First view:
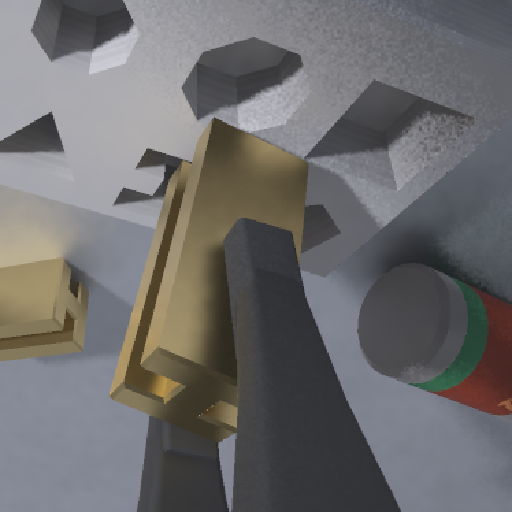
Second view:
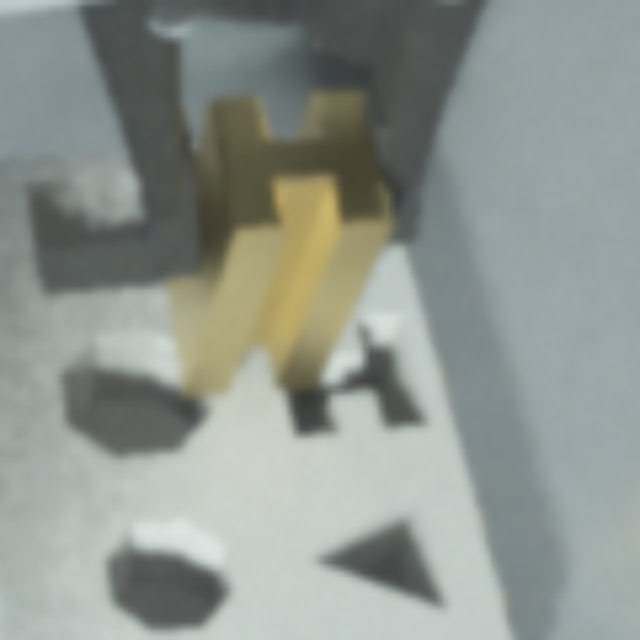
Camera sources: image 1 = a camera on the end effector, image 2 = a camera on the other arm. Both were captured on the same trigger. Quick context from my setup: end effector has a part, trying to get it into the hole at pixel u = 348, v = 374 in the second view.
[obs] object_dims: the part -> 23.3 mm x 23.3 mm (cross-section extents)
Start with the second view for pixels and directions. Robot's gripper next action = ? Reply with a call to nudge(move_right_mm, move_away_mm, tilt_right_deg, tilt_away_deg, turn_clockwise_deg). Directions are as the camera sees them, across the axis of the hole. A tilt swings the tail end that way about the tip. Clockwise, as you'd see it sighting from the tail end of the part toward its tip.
nudge(19.5, -0.9, -5, 9, 0)
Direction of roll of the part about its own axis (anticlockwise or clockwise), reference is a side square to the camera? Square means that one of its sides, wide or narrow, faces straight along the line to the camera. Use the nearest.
anticlockwise
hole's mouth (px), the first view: [173, 191]
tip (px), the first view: [236, 169]
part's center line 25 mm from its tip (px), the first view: [219, 255]
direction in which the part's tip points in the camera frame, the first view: [0.23, -0.72, 0.66]
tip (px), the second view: [240, 332]
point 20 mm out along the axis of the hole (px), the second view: [365, 304]
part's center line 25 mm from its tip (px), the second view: [264, 263]
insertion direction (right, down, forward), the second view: [-0.02, 0.49, 0.87]
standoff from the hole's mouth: 0.004 m
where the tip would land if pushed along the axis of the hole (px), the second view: [237, 346]
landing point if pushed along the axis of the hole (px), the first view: [235, 156]
